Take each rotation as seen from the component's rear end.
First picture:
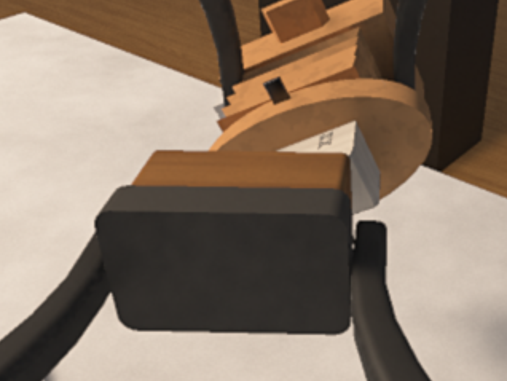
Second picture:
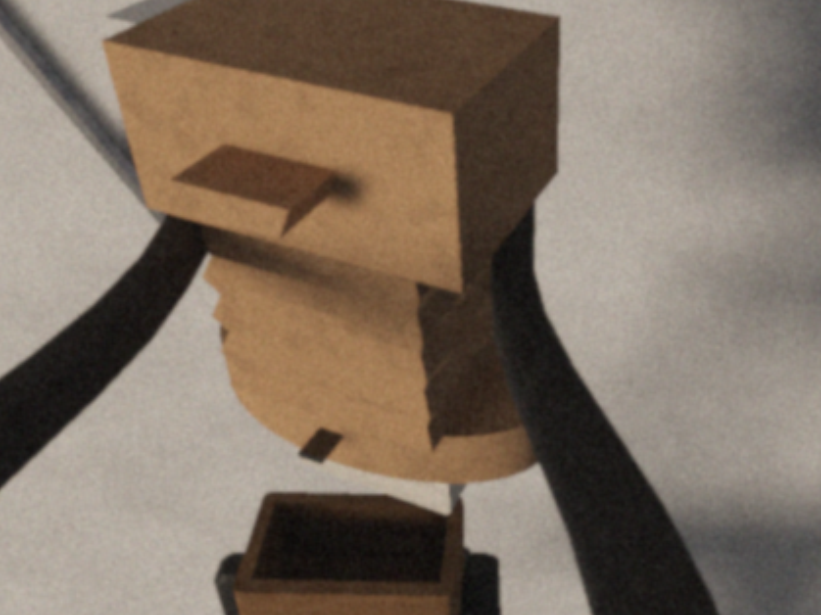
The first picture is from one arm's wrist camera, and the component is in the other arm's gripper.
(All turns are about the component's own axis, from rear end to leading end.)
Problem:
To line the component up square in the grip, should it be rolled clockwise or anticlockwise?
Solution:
Anticlockwise
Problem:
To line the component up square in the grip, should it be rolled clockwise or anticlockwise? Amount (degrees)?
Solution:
Anticlockwise, 22°
